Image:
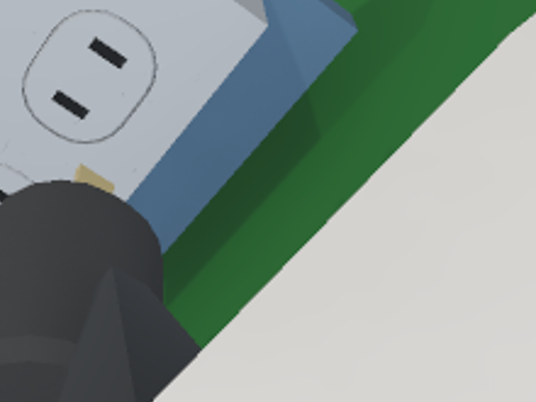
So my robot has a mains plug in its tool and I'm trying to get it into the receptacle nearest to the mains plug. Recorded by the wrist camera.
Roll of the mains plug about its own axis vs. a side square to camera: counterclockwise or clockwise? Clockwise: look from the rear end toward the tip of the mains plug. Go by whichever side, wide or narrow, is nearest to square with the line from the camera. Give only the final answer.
Clockwise
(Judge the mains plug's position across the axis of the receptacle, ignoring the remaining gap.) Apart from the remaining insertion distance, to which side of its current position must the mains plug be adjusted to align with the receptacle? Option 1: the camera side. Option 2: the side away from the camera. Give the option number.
1
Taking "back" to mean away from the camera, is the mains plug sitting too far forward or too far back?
too far back
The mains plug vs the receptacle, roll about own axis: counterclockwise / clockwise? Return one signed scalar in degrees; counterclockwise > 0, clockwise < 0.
0
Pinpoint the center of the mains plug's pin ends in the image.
(73, 205)
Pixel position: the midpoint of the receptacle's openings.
(88, 79)
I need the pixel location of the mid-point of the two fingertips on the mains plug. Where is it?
(48, 364)
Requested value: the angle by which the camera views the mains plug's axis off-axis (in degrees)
30
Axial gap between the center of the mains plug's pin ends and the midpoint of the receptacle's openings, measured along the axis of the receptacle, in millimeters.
38.6 mm
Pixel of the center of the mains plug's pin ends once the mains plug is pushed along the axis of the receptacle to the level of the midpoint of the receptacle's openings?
(89, 104)
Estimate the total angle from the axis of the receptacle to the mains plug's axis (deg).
0
